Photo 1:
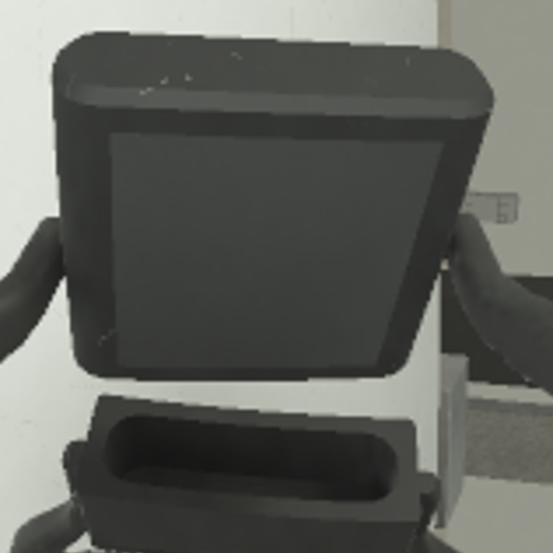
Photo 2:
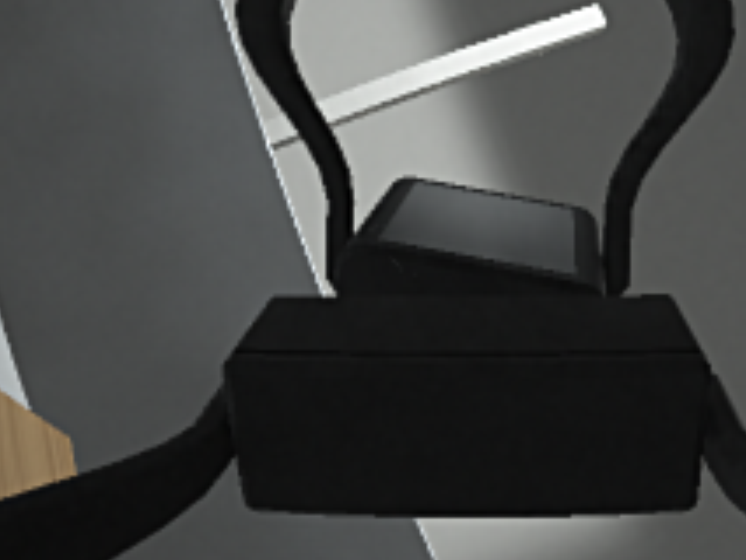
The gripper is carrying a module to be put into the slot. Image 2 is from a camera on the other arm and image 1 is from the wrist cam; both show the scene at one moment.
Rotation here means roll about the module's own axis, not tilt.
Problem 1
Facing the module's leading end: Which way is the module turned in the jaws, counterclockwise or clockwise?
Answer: Clockwise
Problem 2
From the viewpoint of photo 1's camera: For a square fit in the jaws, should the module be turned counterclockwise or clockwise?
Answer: Clockwise
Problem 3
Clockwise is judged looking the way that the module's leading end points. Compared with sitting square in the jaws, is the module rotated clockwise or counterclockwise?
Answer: Counterclockwise
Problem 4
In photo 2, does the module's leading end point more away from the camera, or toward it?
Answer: Toward
